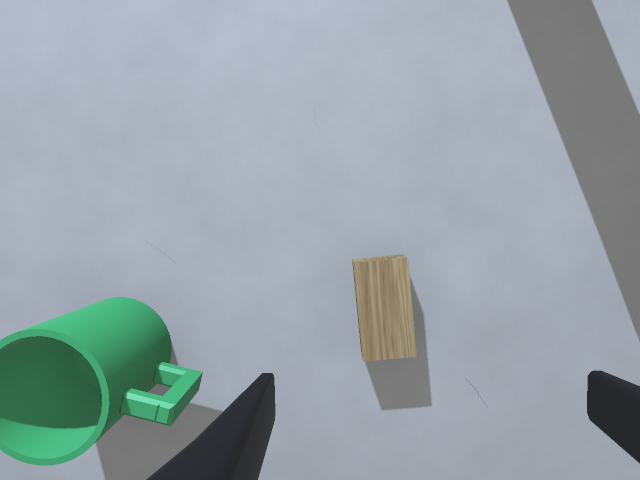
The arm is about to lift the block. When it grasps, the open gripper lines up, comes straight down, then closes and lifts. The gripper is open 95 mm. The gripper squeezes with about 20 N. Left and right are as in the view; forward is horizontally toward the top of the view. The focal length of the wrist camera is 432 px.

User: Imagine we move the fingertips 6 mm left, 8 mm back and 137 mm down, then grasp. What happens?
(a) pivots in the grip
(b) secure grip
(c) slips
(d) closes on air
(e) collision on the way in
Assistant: b
